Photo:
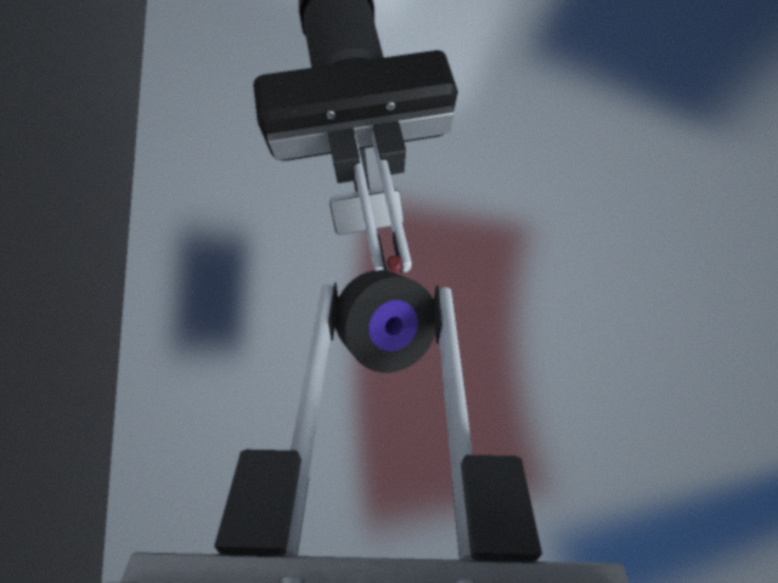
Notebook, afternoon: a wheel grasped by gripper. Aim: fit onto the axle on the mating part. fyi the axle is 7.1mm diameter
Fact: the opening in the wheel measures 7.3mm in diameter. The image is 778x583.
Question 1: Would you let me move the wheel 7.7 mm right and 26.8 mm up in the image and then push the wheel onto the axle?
Not yet. Swing the wheel's back end 22° left and 21° up in the image, pivoting on its leading end. Then make that move, and guide it straight on.
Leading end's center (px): x=376, y=313
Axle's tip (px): x=394, y=261
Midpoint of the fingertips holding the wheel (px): x=386, y=293
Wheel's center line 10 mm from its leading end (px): x=385, y=320
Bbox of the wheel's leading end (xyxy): [333, 269, 416, 355]
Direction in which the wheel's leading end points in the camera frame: [-0.38, -0.20, 0.90]
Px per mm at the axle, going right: 2.1
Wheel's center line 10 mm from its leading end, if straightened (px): x=376, y=310
